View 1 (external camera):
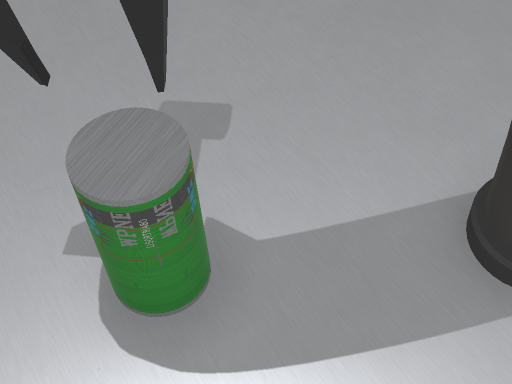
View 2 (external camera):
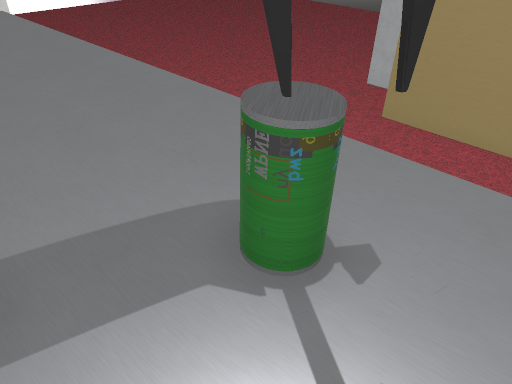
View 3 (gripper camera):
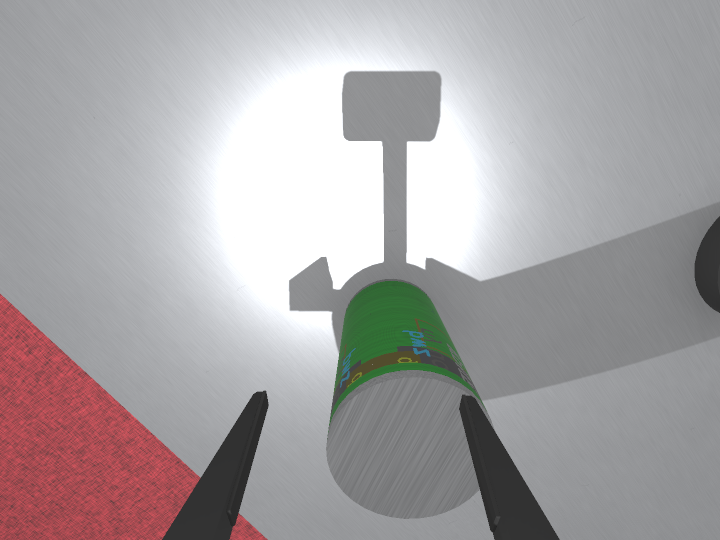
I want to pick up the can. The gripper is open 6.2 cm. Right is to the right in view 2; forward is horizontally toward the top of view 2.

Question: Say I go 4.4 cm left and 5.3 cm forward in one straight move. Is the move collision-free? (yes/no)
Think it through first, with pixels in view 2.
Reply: Path of the gripper's tip: (345, 93) to (262, 62)
Height above the table: 13.7 cm to 13.7 cm
Nothing is in the way.
Answer: yes
